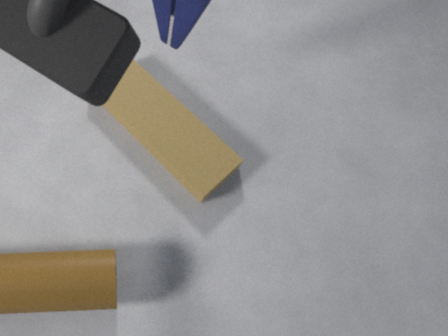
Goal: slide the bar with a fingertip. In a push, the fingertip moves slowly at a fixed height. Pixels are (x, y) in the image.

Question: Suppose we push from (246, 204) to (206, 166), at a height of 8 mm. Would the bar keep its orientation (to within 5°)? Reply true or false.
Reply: true
